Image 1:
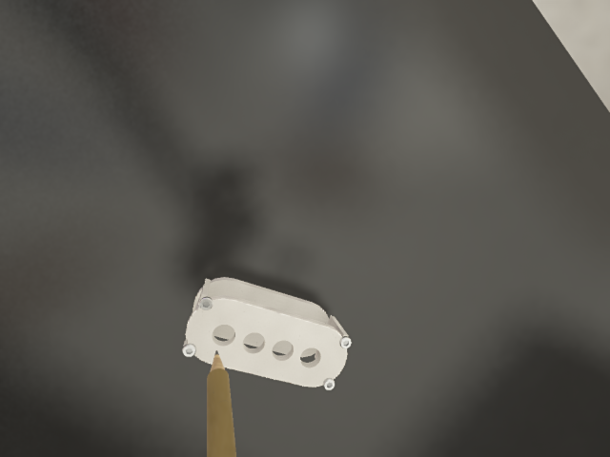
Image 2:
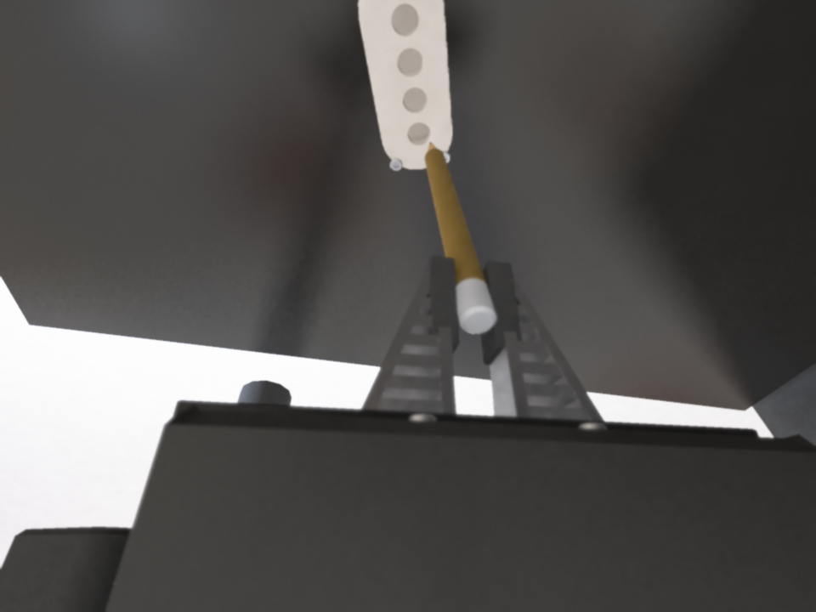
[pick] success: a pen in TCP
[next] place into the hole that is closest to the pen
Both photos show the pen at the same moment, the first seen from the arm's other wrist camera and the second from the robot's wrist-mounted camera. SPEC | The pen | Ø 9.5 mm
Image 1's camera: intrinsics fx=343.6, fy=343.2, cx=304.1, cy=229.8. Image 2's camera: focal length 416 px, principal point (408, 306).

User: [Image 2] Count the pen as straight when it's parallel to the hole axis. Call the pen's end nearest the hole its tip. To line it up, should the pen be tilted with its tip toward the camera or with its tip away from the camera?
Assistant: Tilt it 5° with its tip toward the camera.
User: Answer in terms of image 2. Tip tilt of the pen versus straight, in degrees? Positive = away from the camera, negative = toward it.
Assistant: +5°
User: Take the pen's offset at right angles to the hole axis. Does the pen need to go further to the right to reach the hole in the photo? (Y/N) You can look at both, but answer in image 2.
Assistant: N
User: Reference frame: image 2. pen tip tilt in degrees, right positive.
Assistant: -2
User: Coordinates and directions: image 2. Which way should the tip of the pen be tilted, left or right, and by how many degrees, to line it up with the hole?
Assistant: Right, 2 degrees
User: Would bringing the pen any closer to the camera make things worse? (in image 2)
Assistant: No
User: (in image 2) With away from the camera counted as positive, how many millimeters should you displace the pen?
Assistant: -1.8 mm
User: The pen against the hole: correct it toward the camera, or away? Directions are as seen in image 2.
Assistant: toward the camera
